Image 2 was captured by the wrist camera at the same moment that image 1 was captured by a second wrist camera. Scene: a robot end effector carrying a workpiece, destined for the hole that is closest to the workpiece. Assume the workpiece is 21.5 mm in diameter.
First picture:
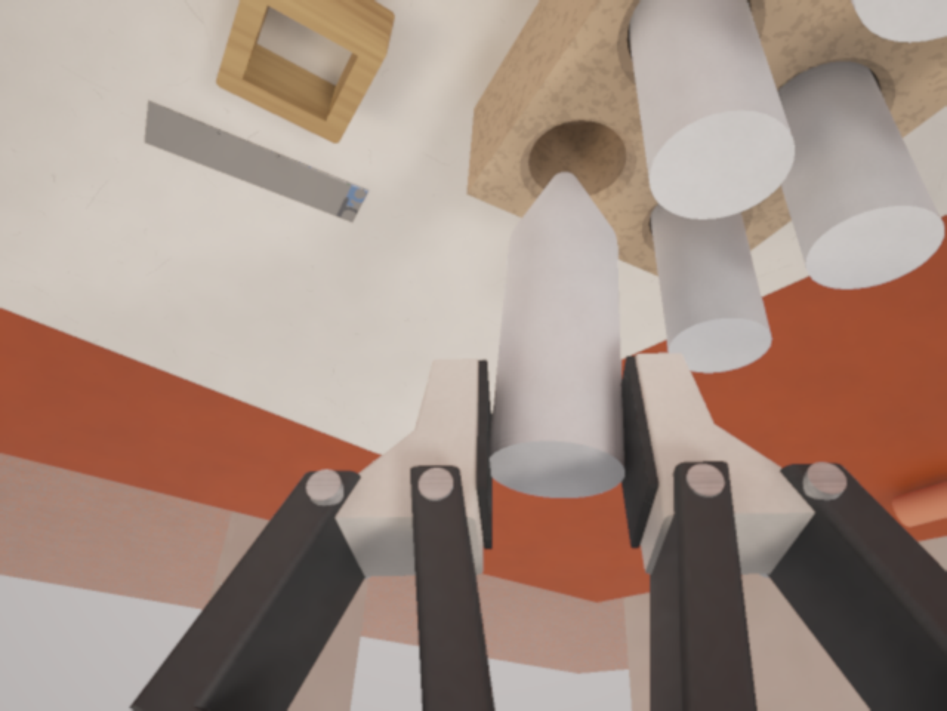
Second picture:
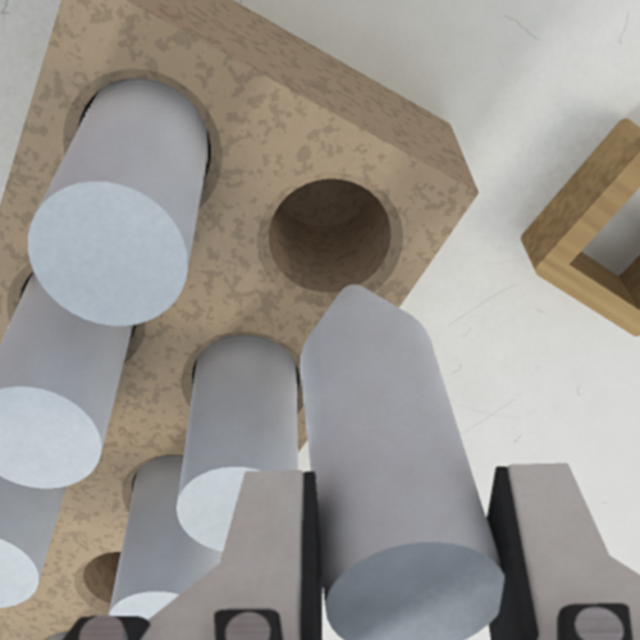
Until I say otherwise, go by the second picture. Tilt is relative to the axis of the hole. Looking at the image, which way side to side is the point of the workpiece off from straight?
Left

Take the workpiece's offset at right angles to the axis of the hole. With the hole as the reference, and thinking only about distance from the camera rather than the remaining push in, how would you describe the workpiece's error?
Further from the camera than the target

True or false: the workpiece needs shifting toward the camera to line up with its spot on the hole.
True

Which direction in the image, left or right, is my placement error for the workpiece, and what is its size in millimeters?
Right, 3 mm
